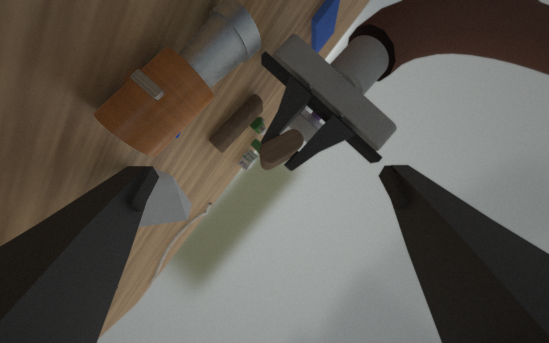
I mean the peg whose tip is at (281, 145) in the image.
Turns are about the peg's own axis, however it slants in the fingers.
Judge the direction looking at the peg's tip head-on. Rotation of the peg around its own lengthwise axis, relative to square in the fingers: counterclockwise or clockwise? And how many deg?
18 degrees clockwise
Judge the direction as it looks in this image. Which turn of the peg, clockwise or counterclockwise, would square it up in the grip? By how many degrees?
18 degrees counterclockwise
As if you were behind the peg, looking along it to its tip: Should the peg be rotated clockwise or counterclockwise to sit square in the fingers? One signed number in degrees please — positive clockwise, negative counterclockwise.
18
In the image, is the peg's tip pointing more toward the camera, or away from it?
toward
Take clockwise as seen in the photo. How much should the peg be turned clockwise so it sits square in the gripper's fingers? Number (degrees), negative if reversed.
-18
